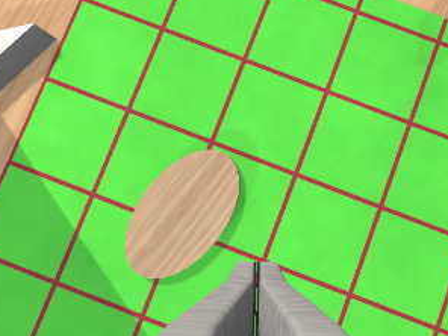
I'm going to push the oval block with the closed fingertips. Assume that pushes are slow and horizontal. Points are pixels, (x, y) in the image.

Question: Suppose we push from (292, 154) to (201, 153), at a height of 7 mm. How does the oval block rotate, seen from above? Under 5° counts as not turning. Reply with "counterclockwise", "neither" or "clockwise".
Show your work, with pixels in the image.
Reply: In the image, it goes mostly left.
The center of mass is at (184, 212).
The push's line passes above the center of mass.
Pushing left, above the center of mass, turns it counterclockwise.
Answer: counterclockwise
